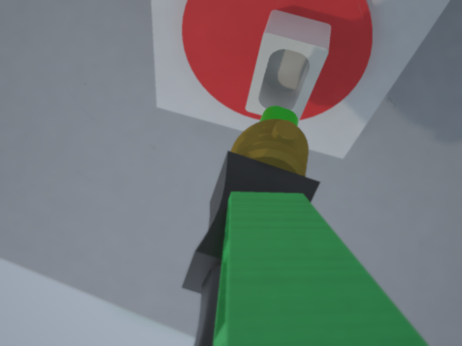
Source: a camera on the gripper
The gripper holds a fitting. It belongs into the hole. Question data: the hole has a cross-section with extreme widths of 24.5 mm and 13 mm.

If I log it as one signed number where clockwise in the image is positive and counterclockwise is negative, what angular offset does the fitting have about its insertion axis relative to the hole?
5°
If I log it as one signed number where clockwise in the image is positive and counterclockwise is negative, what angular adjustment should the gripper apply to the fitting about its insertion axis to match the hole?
-5°
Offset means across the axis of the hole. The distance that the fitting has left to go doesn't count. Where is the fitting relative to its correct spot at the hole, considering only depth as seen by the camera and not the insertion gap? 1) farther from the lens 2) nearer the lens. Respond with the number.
1
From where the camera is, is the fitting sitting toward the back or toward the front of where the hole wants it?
back
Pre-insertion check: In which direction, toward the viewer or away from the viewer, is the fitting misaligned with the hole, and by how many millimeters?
Away from the viewer, 6.3 mm
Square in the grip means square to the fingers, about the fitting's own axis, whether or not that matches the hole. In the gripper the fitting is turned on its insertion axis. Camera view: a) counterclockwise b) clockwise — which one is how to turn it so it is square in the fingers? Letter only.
a
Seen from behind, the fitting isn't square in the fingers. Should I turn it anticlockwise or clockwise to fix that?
anticlockwise
